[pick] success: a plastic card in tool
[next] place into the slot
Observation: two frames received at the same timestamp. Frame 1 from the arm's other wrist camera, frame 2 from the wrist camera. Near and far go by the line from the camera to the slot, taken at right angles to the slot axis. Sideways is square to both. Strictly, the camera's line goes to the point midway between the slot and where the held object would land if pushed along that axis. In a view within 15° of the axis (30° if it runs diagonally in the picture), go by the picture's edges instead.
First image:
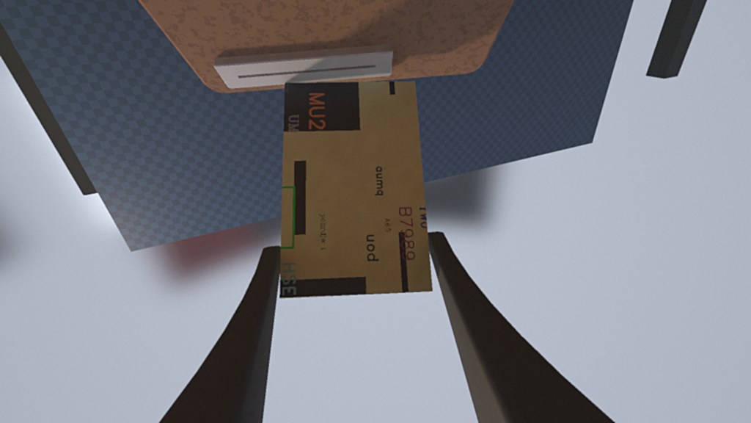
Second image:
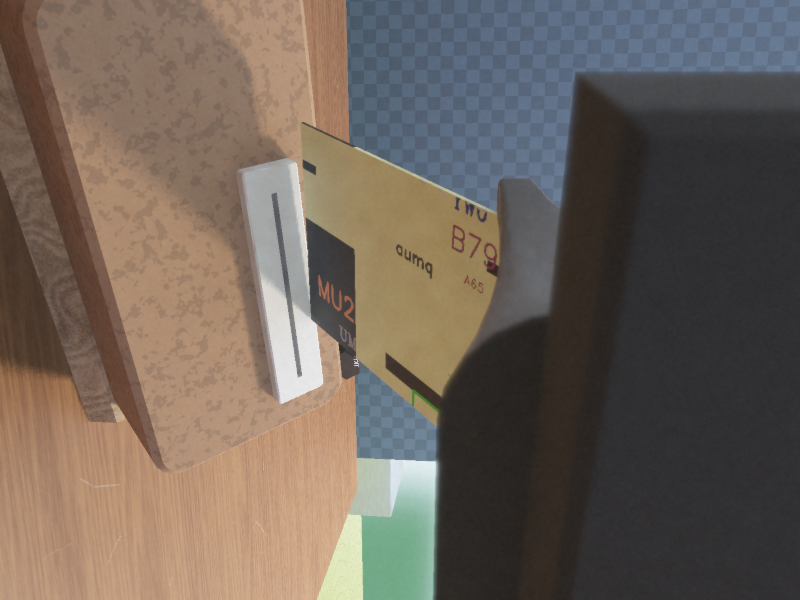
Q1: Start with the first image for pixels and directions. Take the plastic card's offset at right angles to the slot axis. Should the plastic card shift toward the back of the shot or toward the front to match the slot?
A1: Toward the front
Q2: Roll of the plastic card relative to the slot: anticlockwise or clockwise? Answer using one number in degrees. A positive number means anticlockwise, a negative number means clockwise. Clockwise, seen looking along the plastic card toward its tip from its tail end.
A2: -2
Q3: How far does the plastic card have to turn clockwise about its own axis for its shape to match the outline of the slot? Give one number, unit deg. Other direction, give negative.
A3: -2
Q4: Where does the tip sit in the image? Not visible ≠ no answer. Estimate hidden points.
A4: (350, 82)
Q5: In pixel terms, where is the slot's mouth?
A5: (307, 71)
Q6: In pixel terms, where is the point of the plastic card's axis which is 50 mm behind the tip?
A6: (354, 197)
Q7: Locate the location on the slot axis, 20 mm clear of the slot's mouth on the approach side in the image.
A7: (309, 116)
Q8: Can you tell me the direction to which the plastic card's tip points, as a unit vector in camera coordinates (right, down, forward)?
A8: [-0.04, -0.97, 0.25]
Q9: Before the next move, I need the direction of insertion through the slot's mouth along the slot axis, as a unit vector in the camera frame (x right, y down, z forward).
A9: [-0.10, -0.96, 0.25]
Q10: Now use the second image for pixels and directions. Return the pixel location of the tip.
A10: (307, 228)
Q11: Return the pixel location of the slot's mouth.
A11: (288, 292)
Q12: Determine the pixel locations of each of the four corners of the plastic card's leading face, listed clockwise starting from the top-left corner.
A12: (300, 128), (303, 127), (313, 313), (310, 314)
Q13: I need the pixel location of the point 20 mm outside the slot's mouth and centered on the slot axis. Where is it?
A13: (328, 322)
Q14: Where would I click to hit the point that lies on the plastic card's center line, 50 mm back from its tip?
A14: (432, 313)
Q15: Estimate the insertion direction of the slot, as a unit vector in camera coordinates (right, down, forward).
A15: [-0.62, -0.37, 0.70]
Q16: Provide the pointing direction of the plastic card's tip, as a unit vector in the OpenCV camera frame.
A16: [-0.62, -0.42, 0.67]
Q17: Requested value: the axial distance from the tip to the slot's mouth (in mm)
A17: 1.5 mm
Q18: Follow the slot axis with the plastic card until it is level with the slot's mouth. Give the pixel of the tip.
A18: (304, 226)
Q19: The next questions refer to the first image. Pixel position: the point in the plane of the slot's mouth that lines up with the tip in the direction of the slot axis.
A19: (350, 79)
